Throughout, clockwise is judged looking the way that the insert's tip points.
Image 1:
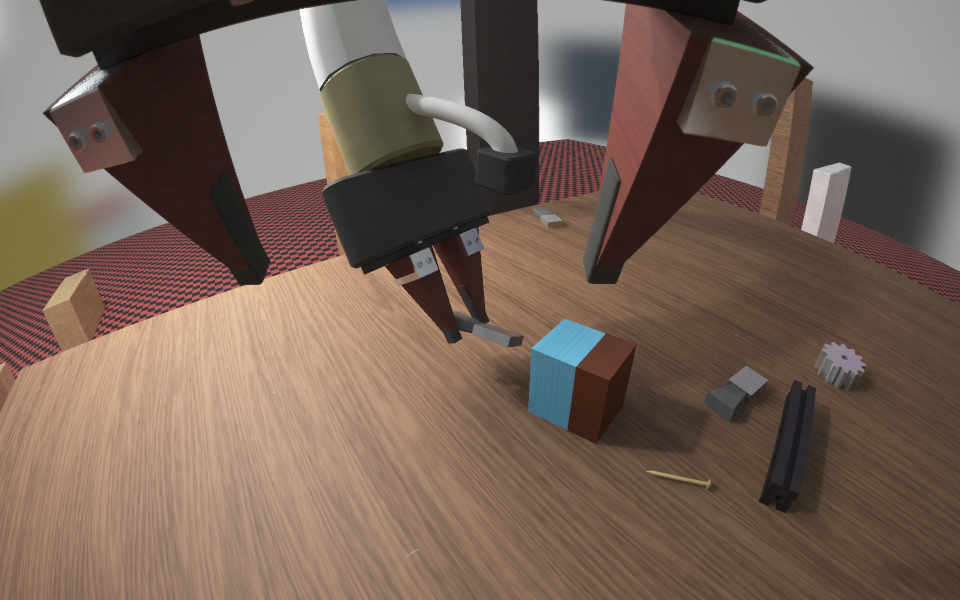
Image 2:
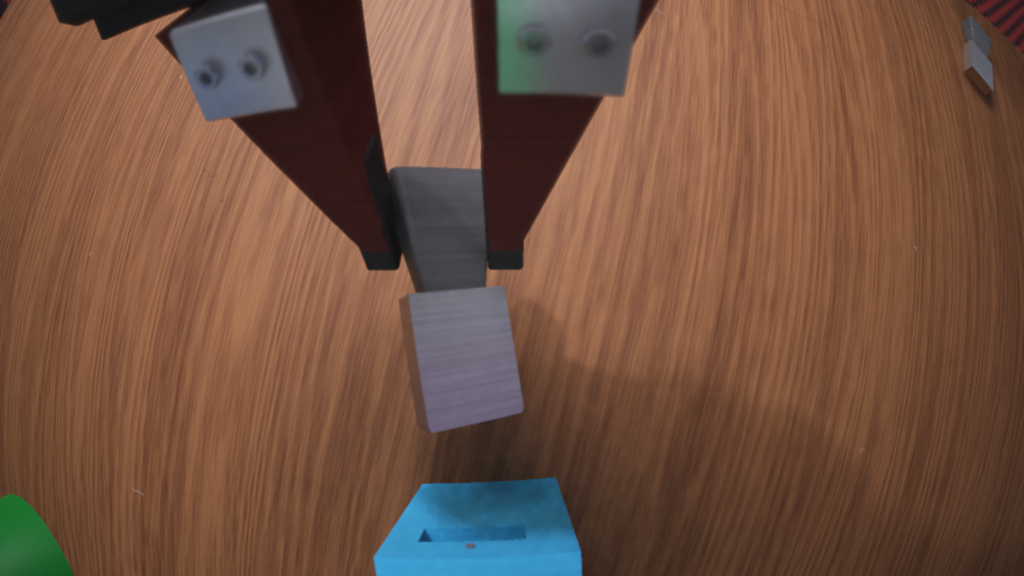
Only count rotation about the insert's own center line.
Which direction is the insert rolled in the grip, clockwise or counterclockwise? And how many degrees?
counterclockwise, 30 degrees
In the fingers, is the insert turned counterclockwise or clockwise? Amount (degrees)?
counterclockwise, 30 degrees
